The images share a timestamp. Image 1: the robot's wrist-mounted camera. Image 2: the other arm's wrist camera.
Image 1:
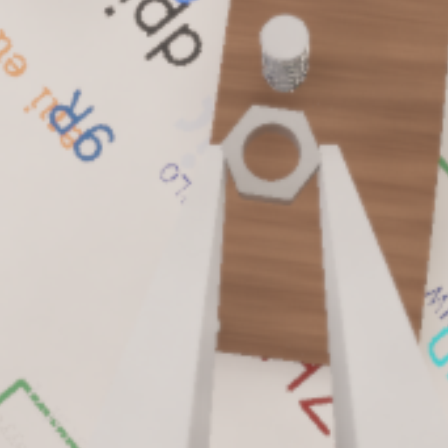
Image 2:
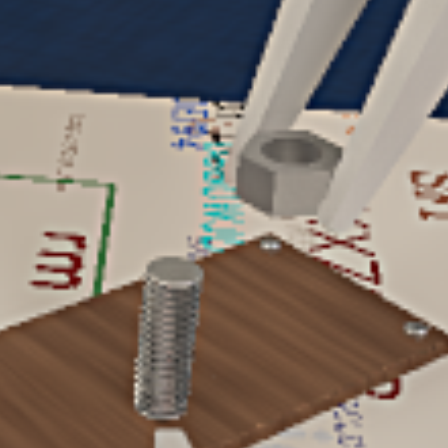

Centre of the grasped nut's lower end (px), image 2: (286, 195)
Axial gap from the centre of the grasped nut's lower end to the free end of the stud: 7 mm
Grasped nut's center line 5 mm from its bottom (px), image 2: (289, 169)
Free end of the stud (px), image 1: (285, 37)
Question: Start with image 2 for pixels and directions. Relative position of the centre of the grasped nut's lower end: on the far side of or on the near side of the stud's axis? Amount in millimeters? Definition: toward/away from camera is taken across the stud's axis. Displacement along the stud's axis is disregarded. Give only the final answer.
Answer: 19 mm to the far side
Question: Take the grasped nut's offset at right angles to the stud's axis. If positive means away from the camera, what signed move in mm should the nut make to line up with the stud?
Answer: -19 mm
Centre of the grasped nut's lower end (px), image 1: (271, 160)
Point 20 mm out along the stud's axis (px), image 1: (285, 7)
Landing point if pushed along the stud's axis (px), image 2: (281, 228)
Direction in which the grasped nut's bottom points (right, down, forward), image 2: [0.00, 0.80, 0.59]
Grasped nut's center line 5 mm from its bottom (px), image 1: (271, 155)
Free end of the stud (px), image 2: (174, 269)
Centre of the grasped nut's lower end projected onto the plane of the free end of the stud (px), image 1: (272, 165)
